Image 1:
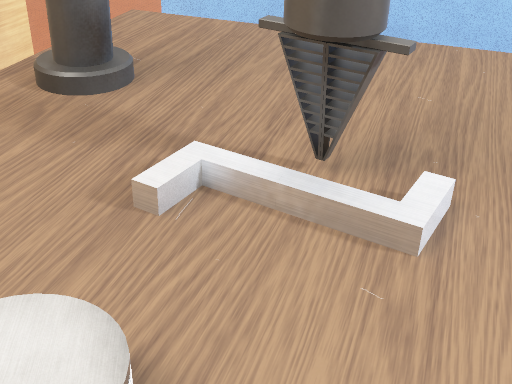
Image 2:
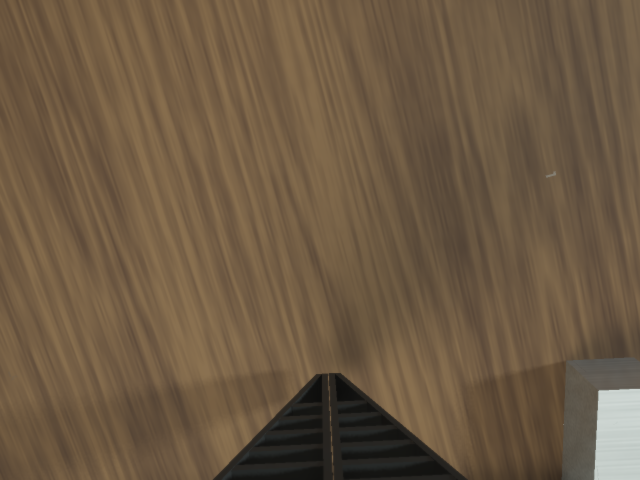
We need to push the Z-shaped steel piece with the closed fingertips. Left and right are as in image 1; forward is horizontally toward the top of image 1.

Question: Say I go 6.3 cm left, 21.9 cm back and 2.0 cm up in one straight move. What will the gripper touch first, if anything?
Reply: The Z-shaped steel piece
